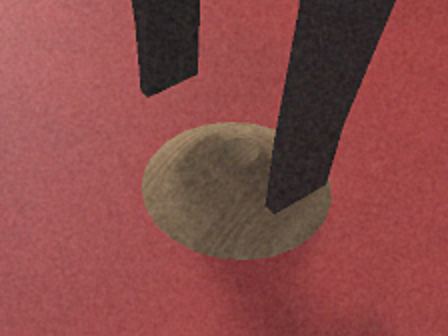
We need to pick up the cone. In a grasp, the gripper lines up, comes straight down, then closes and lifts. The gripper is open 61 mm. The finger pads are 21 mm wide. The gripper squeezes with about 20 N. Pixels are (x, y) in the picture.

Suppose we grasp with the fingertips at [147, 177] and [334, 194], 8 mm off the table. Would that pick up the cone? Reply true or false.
false
